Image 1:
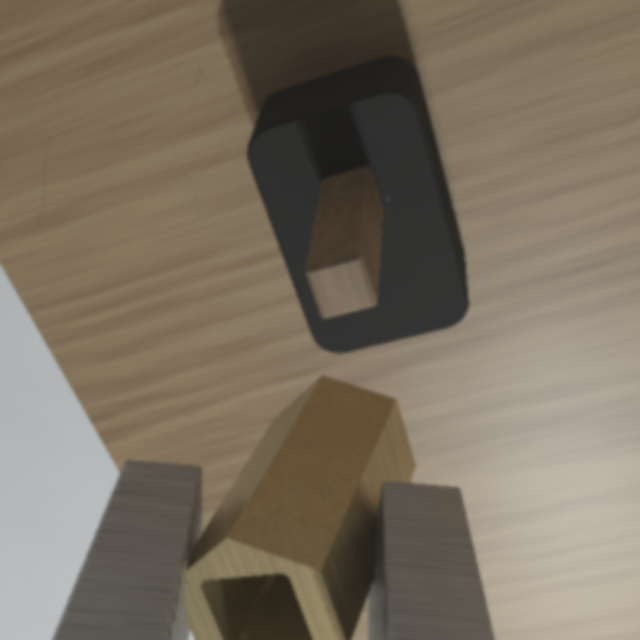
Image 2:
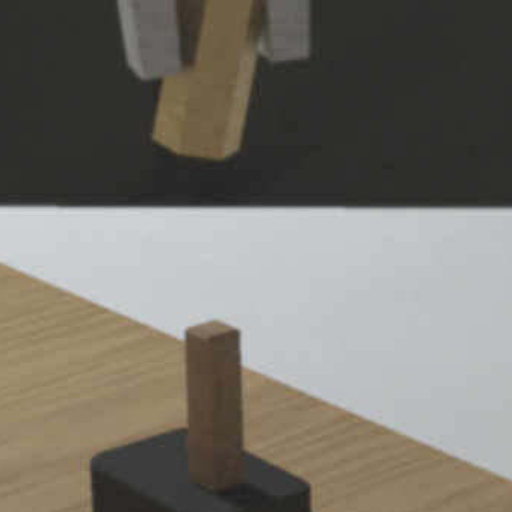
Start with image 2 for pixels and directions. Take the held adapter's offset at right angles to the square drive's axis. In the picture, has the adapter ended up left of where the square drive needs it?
Yes
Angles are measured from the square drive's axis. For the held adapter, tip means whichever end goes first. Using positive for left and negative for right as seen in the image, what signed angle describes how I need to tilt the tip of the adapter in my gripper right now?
-12°
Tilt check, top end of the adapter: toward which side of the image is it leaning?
Right
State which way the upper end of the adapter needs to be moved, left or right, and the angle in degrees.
Left, 12 degrees
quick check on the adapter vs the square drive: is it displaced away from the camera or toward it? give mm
toward the camera, 2.1 mm
